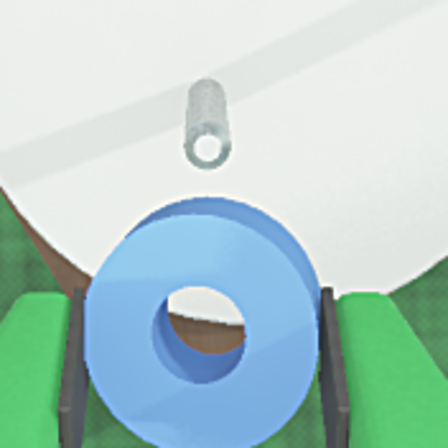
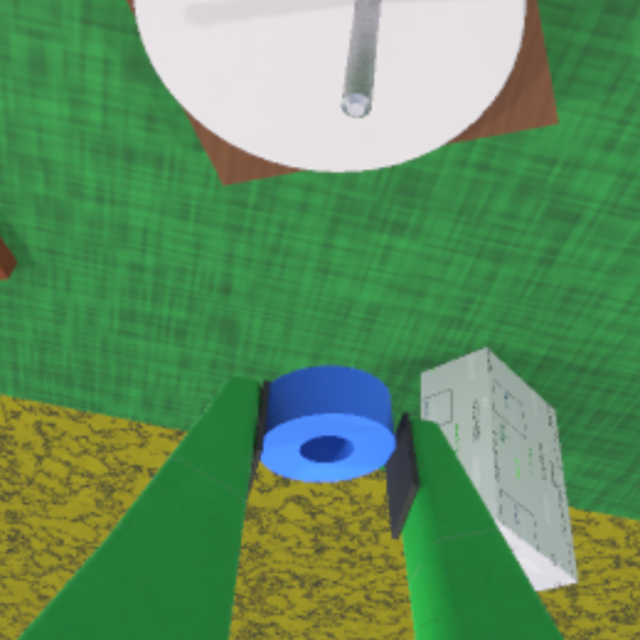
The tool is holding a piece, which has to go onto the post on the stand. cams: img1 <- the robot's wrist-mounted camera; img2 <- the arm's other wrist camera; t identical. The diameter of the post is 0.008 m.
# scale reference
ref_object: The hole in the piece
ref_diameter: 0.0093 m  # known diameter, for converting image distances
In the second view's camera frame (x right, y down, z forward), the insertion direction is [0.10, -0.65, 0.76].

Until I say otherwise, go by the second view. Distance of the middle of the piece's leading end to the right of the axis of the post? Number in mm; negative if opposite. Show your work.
Leading end at (324, 401), post at (355, 110)
Gap along the axis ≈ 88.0 mm
Pushed straight on, it lands at (357, 106)
Its miss has a component of 0.8 px to the right
Scale that way ≈ 3.86 px/mm
Offset = 0.8 / 3.86 = 0.2 mm
Final answer: +0.2
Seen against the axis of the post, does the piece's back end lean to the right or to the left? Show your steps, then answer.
Leading end at (324, 401)
10 mm back along its center line: (327, 455)
If it were straight, that would be at (318, 453)
The difference has a component of 8.6 px to the right
At about 5.98 px/mm, that's 8.6 / 5.98 = 1.4 mm
Its back end leans asin(1.4 / 10) = 8° that way, so its leading end points to the left
Final answer: Right
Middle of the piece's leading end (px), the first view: (211, 309)
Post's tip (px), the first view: (207, 147)
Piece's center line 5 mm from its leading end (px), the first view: (204, 323)
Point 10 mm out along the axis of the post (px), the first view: (207, 158)
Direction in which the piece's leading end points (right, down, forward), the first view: [0.15, 0.02, 0.99]
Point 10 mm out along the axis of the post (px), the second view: (353, 134)
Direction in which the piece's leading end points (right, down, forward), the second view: [-0.04, -0.68, 0.73]
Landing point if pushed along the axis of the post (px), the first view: (207, 155)
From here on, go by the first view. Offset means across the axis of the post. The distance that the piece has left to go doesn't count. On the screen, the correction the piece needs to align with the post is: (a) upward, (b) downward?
(a) upward
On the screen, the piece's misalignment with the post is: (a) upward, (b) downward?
(b) downward
